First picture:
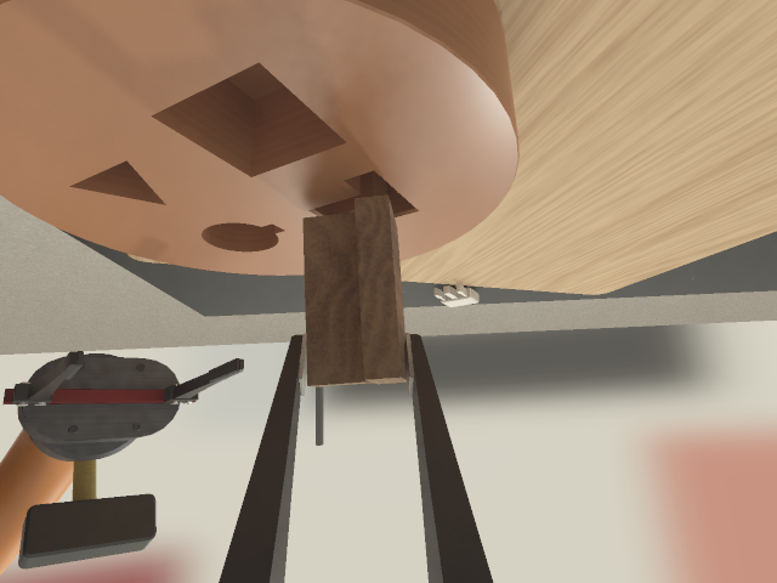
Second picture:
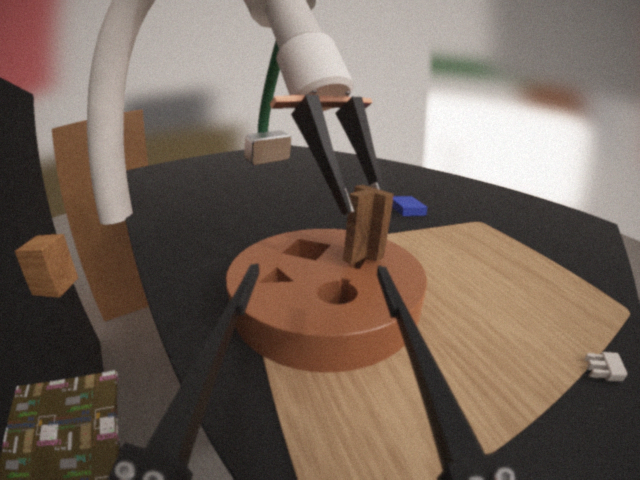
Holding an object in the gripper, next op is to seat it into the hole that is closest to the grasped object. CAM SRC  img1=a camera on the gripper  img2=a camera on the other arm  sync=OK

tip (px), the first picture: (349, 218)
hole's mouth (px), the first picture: (356, 204)
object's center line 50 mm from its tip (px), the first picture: (356, 361)
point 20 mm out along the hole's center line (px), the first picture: (357, 258)
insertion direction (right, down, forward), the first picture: [-0.04, -0.96, 0.27]
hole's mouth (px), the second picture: (359, 259)
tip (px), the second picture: (358, 256)
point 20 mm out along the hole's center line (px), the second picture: (360, 238)
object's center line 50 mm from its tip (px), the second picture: (365, 200)
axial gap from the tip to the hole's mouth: 0.42 cm
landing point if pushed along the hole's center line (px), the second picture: (358, 260)
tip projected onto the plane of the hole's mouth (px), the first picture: (349, 207)

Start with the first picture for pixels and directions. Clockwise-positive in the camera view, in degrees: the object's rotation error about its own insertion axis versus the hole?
21°

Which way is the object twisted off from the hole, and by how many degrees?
Clockwise, 21°

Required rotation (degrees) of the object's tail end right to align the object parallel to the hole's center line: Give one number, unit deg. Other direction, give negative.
-2

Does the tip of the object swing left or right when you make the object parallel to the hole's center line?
right

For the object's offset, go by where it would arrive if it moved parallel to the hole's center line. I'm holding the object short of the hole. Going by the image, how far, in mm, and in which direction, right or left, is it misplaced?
2.6 mm, left

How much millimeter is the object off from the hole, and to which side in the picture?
2.6 mm to the left

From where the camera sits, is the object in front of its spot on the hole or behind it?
behind

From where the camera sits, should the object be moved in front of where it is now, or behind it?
in front
